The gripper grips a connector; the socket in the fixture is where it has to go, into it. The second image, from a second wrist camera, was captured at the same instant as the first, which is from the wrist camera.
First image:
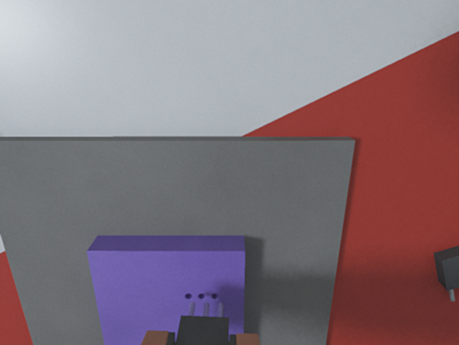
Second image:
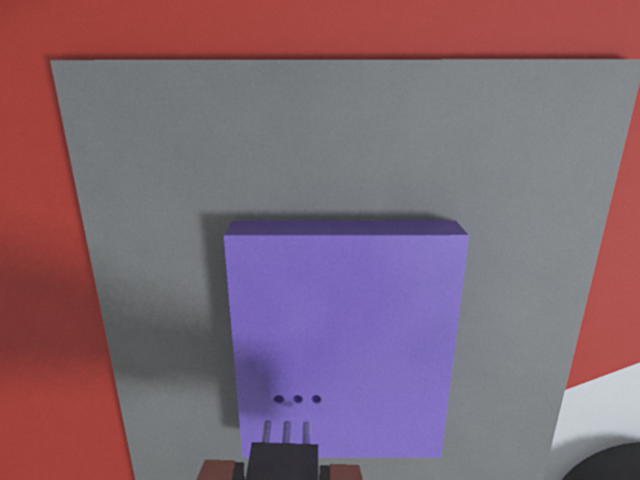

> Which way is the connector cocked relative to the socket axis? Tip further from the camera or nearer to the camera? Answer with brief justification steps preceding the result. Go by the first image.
Tip at [206, 304]
10 mm back along its center line: [204, 325]
If it were straight, that would be at [204, 326]
The difference has a component of 1.0 px nearer to the camera
At about 2.25 px/mm, that's 1.0 / 2.25 = 0.4 mm
Its rear end leans asin(0.4 / 10) = 2° that way, so its tip points further from the camera
Answer: Further
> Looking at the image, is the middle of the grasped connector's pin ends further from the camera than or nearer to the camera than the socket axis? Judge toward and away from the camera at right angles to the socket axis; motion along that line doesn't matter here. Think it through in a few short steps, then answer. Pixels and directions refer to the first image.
The first image: tip at [206, 304], socket at [201, 296]
The second image: tip at [287, 423], socket at [297, 399]
Let g be the gap along the axis, d the offset away from the first image's camera, and s the offset to the right in the first image
s ≈ 2.1 mm
In the first image it looks 2.5 mm out along the axis: 0.68 g + 0.74 d - 0.01 s = 2.5
In the second image it looks 6.0 mm out along the axis: 0.65 g - 0.76 d - 0.03 s = 6.0
Solving: g = 6.4 mm, d = -2.5 mm
Answer: Nearer
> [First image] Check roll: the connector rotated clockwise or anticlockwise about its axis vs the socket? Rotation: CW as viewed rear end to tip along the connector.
Clockwise
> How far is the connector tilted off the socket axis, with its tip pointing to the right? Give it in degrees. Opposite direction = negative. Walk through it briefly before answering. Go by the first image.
Tip at [206, 304]
10 mm back along its center line: [204, 325]
If it were straight, that would be at [204, 326]
The difference has a component of 0.3 px to the left
At about 2.96 px/mm, that's 0.3 / 2.96 = 0.1 mm
Its rear end leans asin(0.1 / 10) = 1° that way, so its tip points to the right
Answer: 1
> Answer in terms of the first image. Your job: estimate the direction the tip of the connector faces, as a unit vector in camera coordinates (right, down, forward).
[0.01, -0.32, 0.95]
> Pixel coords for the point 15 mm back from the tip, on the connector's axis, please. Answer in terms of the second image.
[283, 473]
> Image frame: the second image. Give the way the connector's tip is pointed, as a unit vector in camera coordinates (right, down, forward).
[0.00, -0.40, 0.91]
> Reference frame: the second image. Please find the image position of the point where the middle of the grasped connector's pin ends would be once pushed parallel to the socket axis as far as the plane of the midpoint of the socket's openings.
[288, 406]
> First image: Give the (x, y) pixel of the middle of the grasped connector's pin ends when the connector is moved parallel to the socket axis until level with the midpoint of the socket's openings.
[207, 292]
